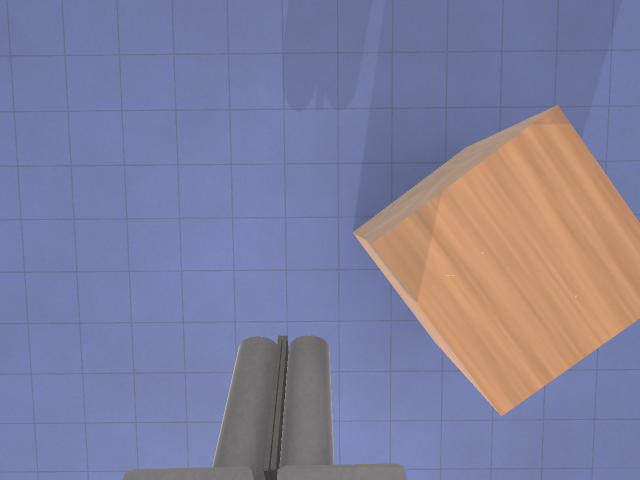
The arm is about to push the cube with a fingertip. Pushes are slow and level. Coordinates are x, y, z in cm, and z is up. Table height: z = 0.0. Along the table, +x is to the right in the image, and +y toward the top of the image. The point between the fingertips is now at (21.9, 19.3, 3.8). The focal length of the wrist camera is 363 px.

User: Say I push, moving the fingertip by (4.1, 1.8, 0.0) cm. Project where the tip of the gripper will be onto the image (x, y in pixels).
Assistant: (445, 284)

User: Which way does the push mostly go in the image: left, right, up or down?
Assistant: right

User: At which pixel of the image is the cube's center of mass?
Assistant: (479, 253)

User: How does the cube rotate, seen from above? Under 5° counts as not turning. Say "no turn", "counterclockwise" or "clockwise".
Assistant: no turn
